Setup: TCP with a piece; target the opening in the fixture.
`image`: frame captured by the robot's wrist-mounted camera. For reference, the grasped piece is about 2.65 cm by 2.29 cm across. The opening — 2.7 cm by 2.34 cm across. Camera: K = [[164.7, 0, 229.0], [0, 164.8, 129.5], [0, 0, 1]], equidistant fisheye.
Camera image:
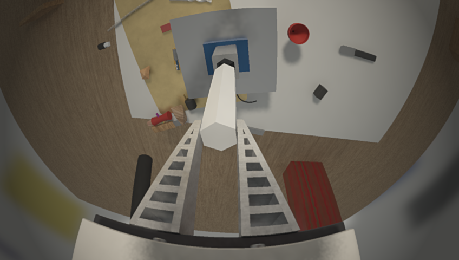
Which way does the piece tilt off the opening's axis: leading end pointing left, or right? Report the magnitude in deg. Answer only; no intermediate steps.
0.4° right
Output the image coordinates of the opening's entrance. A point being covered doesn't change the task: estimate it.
(225, 67)
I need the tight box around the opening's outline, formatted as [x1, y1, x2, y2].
[216, 58, 235, 76]
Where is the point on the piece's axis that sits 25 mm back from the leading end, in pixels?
(224, 82)
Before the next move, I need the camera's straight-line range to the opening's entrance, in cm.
22.2 cm
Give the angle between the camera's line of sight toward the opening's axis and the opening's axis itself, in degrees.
19.9
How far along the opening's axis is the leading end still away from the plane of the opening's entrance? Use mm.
Can't tell exactly at this size: probably 16 to 39 mm. A closer look would settle it.
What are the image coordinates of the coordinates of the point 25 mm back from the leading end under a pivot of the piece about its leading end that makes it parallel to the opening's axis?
(224, 82)
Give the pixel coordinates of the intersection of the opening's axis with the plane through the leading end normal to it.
(225, 73)
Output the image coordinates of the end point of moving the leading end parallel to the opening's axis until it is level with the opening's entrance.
(225, 67)
